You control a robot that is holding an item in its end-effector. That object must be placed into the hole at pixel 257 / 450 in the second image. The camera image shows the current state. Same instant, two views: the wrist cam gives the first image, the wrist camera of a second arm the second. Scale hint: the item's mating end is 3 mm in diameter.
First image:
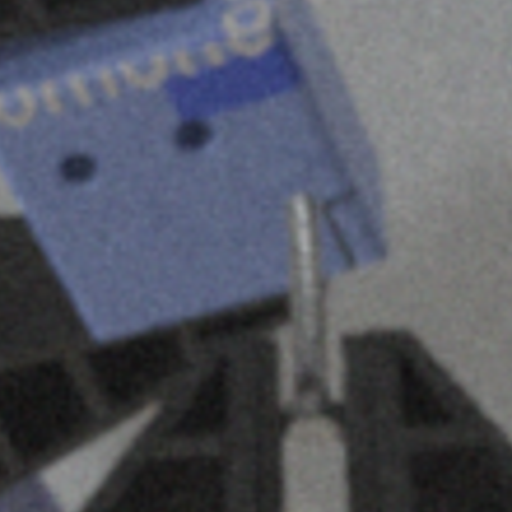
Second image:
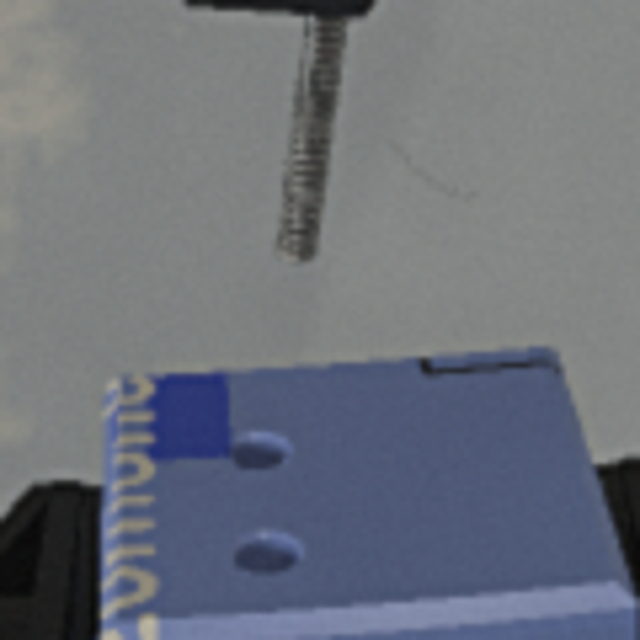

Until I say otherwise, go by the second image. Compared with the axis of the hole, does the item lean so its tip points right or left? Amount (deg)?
Left, 9.1 degrees

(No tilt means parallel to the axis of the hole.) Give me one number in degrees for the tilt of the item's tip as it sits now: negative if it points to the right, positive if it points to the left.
+9.1°

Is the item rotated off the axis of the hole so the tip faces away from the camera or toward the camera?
Away

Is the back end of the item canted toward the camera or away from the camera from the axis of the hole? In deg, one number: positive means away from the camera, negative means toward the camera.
-2.8

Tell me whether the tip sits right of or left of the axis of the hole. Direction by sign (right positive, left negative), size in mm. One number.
3.3

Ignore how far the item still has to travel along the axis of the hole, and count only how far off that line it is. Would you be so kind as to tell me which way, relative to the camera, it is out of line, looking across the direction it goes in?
Away from the camera

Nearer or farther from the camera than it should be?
farther
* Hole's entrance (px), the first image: (194, 137)
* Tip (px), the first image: (302, 203)
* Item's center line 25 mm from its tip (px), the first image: (313, 428)
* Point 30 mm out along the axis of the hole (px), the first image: (189, 353)
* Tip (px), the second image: (295, 253)
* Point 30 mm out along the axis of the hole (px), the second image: (232, 48)
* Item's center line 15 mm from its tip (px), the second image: (321, 62)
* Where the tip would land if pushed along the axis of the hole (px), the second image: (302, 376)
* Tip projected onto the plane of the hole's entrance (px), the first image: (299, 136)
